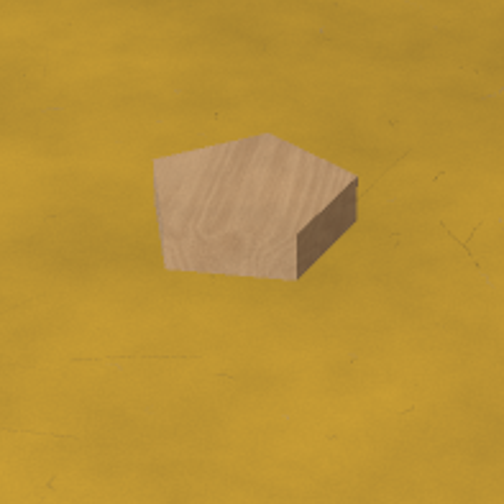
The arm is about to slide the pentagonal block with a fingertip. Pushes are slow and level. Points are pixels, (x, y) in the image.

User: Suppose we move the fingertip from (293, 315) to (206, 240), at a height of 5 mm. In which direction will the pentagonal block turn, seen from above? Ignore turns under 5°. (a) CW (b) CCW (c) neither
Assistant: a
